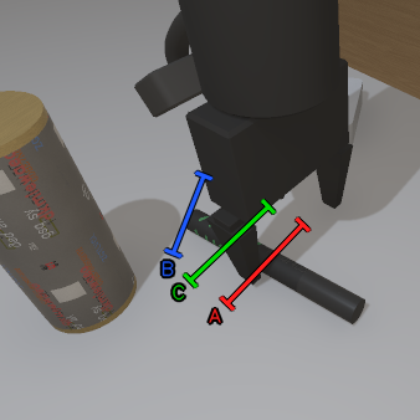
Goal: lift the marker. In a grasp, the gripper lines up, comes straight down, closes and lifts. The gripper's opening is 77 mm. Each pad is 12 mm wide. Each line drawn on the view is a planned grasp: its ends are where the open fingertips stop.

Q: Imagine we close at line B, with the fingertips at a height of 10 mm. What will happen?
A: A finger catches its edge, and pushes it aside.
